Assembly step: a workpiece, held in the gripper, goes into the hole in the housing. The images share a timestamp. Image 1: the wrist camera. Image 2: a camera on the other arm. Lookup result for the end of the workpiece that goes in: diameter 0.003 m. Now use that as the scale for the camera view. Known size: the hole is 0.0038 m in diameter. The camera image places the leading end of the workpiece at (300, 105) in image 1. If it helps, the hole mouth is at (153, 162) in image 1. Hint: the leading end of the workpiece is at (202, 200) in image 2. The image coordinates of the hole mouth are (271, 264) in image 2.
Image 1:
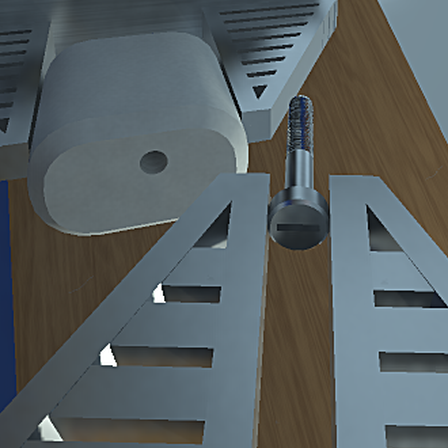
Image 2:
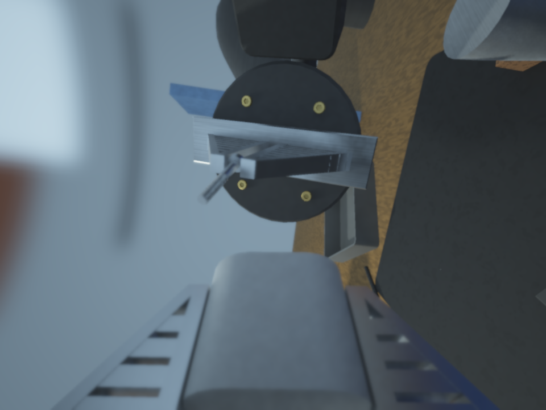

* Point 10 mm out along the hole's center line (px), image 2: (272, 236)
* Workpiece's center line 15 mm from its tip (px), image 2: (228, 171)
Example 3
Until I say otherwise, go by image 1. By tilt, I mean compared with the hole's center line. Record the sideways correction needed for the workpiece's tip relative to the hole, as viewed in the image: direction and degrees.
Left, 16.7°
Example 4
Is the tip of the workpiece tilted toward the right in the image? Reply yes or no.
yes
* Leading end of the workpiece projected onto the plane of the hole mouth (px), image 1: (279, 68)
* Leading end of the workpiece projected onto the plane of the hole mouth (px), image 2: (190, 227)
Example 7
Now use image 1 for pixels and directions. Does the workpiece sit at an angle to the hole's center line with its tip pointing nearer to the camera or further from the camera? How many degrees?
5.4° further
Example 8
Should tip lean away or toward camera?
toward
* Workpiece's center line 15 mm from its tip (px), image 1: (299, 179)
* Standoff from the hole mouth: 10 mm
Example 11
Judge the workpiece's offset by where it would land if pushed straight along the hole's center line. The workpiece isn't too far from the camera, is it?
No, it isn't.
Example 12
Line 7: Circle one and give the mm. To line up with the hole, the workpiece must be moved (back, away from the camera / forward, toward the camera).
Back, away from the camera, 8 mm
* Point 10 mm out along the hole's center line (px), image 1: (159, 210)
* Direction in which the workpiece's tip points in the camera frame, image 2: [-0.32, 0.58, -0.75]
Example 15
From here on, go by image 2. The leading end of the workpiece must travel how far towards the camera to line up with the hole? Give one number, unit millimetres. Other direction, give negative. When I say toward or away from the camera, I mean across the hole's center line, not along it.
-8
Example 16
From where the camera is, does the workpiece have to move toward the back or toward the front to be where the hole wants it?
back
